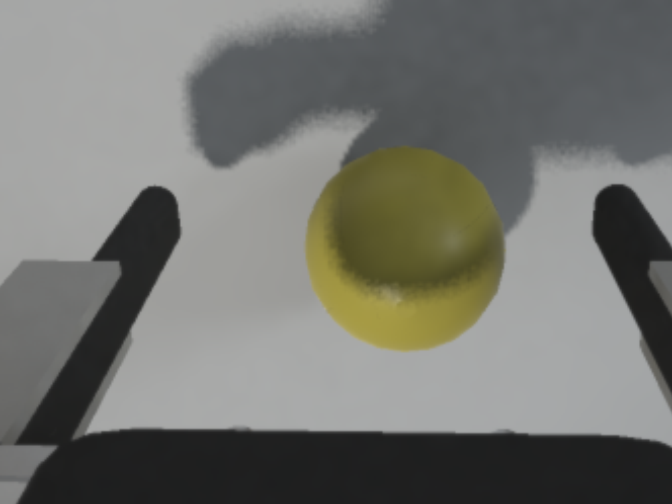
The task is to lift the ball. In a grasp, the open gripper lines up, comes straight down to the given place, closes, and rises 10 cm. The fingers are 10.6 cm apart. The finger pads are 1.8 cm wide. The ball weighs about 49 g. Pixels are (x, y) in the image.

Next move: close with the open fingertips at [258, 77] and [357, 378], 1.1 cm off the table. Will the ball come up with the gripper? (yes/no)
no
